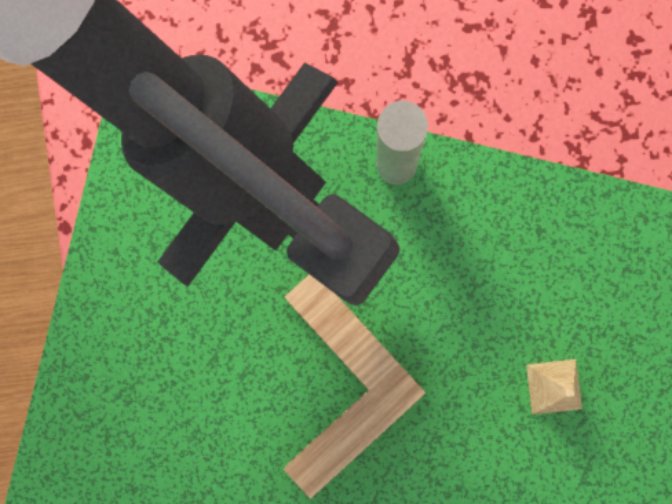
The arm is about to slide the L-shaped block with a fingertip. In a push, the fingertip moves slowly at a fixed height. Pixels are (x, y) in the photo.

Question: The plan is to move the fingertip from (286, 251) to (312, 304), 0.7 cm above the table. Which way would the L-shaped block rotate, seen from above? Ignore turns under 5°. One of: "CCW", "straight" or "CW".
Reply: straight
